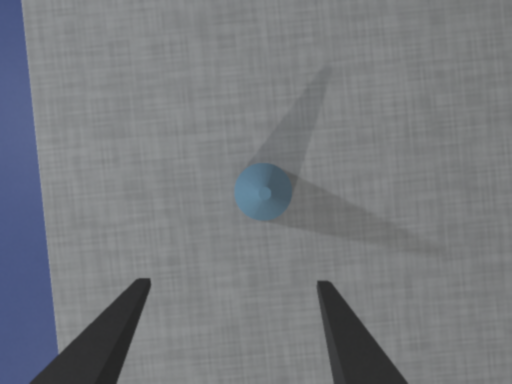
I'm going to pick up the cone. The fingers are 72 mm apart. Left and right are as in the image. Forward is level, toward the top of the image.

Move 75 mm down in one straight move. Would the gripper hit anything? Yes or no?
No

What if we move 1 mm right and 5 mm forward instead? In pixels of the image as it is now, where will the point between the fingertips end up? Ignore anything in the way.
(235, 271)

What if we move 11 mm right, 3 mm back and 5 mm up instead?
(258, 292)

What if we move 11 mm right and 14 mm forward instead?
(258, 250)

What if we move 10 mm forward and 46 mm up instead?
(222, 291)

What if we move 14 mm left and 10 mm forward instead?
(201, 259)

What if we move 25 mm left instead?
(175, 282)

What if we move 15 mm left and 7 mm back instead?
(198, 298)
